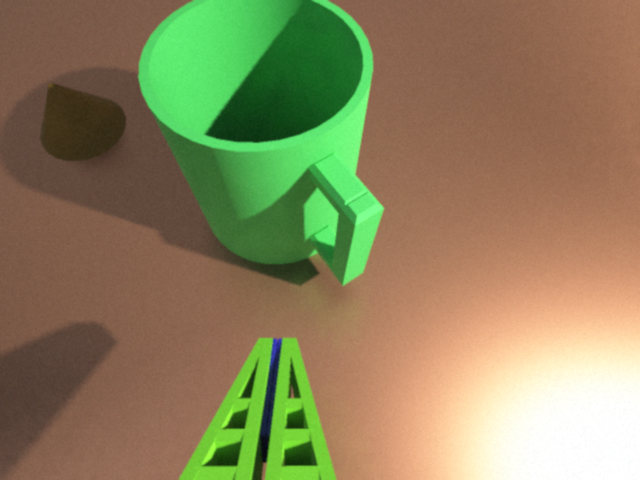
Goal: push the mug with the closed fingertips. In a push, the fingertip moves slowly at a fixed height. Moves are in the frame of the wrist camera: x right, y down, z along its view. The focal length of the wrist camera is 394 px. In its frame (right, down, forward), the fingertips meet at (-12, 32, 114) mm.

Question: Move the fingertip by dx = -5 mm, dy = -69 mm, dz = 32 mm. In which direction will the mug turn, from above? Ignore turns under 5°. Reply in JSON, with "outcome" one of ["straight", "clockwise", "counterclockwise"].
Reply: {"outcome": "straight"}

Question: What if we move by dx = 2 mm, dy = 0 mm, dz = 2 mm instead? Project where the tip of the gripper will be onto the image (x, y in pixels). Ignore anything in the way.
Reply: (285, 349)
